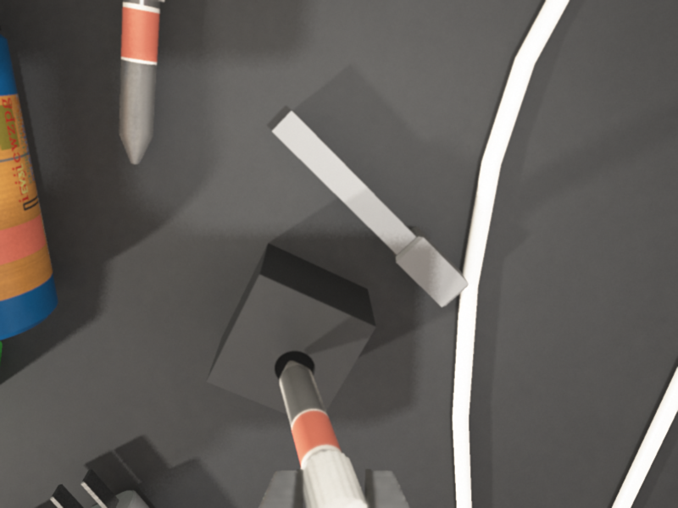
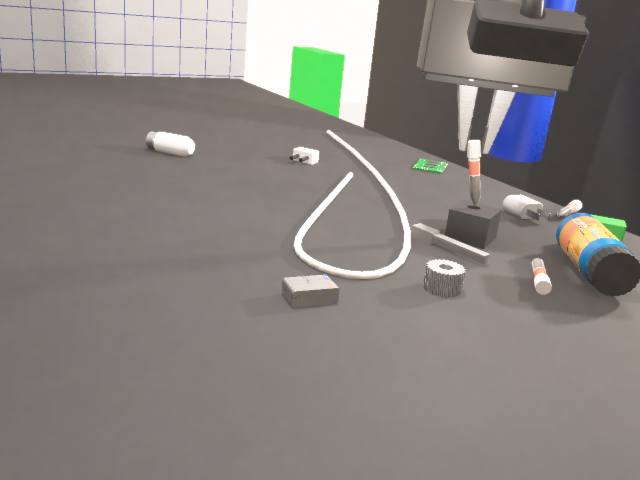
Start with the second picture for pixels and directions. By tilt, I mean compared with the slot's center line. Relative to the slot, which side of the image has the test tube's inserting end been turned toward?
Right
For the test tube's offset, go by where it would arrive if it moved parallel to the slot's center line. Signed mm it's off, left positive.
-1.4 mm
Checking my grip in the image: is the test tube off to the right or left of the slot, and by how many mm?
Right, 1.4 mm
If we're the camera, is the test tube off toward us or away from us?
toward us
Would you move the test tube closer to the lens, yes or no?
No
